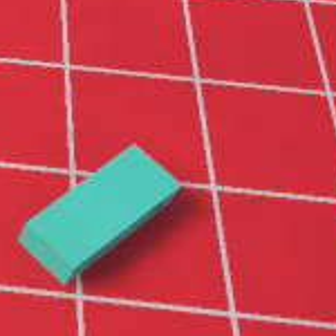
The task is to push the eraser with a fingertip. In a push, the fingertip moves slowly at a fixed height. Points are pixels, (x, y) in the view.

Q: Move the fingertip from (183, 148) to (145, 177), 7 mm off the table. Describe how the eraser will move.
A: It slides along with almost no turn.
